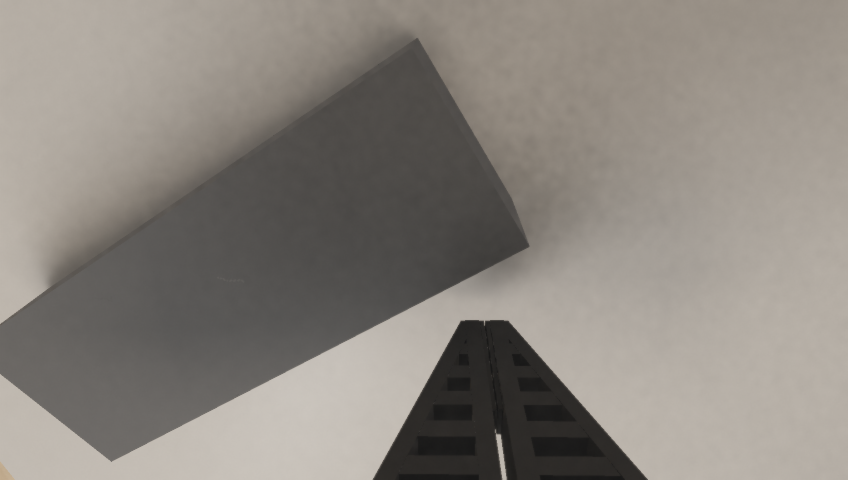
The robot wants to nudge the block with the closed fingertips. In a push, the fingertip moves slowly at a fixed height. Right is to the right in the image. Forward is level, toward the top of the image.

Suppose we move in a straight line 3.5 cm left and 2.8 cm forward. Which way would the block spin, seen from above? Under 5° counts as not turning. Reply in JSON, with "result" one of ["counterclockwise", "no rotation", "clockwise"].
{"result": "counterclockwise"}
